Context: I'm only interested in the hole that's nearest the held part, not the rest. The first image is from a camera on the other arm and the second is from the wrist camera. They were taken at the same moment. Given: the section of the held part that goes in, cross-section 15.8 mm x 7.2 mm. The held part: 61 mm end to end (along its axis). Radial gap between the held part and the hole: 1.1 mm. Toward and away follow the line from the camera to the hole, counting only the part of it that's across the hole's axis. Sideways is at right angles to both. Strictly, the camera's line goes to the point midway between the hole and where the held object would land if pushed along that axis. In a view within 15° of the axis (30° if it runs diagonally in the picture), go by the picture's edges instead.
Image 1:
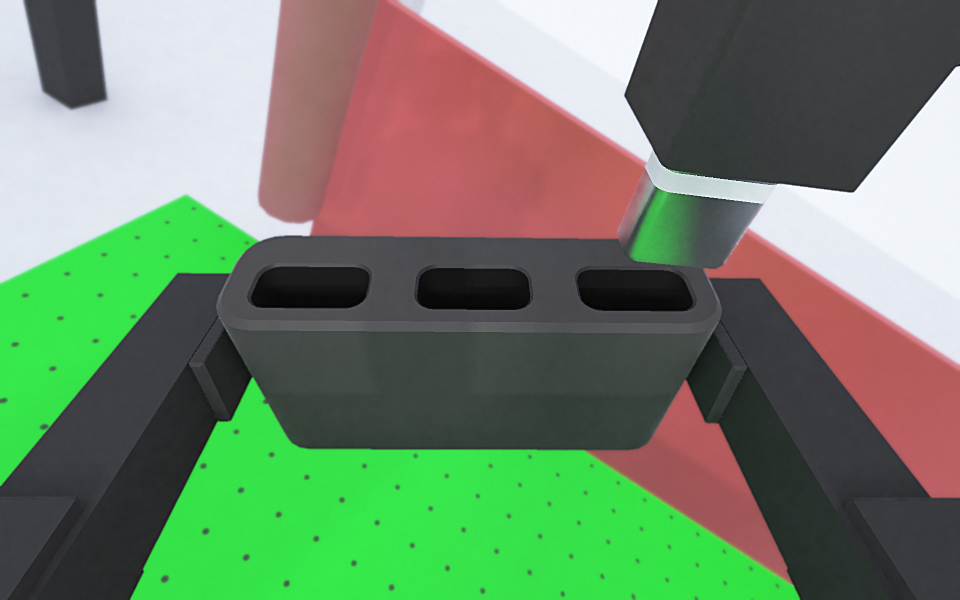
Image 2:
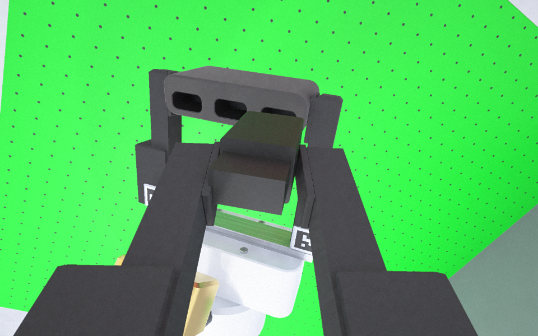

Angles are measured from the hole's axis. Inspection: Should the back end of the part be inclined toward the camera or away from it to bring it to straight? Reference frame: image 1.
The back end should be inclined 4.2° toward the camera.
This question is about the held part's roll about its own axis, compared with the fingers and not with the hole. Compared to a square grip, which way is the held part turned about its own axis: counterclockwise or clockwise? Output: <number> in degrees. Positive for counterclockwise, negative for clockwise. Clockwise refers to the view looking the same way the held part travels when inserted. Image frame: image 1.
-1.7
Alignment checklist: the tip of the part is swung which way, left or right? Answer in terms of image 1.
left
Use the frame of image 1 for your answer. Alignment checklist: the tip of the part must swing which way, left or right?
right
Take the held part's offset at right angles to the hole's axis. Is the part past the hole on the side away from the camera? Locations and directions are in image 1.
Yes
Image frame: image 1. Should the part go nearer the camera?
Yes
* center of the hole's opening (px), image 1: [634, 287]
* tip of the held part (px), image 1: [668, 250]
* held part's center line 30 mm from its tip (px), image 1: [786, 33]
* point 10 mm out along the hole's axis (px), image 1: [651, 239]
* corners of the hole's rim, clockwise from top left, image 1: [575, 267], [681, 268], [699, 309], [583, 308]
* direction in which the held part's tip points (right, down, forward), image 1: [-0.14, 0.70, 0.70]
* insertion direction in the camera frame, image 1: [-0.02, 0.69, 0.72]
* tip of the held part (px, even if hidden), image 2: [279, 124]
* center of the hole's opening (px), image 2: [277, 118]
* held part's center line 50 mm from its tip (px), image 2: [254, 173]
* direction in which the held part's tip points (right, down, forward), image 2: [0.19, -0.45, 0.87]
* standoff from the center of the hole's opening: 7.8 mm
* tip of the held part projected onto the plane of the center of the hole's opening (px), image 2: [283, 119]
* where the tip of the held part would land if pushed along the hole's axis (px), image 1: [653, 287]
